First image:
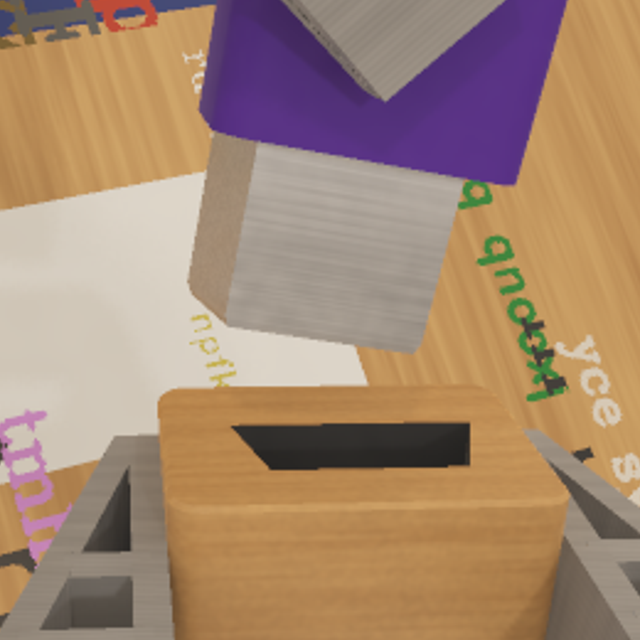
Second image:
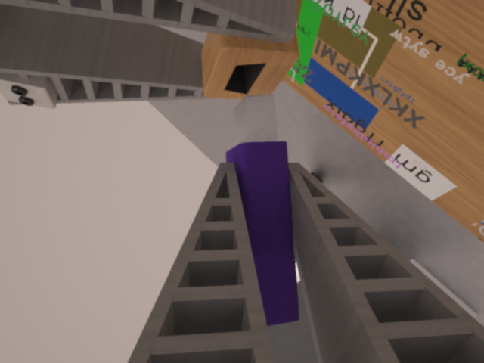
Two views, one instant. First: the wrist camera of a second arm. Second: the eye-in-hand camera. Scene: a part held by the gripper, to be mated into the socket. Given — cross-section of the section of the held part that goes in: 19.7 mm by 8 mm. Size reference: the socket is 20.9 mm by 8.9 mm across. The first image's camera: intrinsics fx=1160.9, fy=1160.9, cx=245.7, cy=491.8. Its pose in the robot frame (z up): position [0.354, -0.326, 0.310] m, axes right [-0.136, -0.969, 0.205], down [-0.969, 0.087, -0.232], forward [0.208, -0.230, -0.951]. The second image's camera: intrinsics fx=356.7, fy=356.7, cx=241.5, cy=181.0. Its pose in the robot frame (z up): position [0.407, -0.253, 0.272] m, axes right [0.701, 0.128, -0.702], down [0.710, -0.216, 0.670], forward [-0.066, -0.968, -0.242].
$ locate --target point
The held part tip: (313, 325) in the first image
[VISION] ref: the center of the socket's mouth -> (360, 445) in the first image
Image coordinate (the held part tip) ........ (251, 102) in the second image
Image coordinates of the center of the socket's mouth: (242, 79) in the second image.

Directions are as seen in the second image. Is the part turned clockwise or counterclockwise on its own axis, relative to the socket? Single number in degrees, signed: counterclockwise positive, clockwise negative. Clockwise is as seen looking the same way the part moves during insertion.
1.1
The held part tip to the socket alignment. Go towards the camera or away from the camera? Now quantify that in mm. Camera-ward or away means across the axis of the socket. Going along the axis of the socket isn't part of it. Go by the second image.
Away, 4.1 mm
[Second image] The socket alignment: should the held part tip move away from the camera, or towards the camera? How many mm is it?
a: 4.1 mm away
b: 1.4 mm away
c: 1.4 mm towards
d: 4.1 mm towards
a
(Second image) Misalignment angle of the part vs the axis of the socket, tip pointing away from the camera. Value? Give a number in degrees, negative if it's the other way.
-9.4
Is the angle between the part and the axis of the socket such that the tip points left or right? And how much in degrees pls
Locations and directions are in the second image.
Right, 1.5°
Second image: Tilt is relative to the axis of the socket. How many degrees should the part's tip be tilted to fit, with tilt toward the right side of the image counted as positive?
-1.5°
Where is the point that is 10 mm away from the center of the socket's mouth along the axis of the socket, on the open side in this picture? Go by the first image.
(369, 329)
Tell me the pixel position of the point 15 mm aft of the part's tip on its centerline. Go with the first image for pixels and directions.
(356, 130)
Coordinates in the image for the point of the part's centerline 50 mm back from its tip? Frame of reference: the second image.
(262, 267)
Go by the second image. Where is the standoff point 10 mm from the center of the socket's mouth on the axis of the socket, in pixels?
(245, 108)
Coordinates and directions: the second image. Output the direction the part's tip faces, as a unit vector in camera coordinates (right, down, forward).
[-0.07, -1.00, 0.04]
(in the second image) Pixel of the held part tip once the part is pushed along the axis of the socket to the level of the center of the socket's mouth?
(248, 72)
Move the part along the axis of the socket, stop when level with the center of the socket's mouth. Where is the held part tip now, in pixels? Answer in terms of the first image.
(306, 444)
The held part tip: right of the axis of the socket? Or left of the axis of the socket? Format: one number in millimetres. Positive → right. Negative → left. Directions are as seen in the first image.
-4.4
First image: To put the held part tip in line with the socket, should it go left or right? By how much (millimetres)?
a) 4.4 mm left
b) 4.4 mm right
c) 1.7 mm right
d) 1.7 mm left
b
